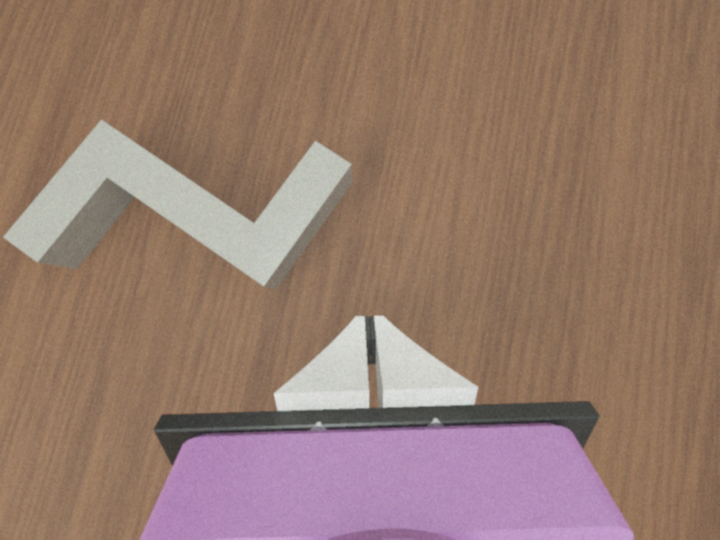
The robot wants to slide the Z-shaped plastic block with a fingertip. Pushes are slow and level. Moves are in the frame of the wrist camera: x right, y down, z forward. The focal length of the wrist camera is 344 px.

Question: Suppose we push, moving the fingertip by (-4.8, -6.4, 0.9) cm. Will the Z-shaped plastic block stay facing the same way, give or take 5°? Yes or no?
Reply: No
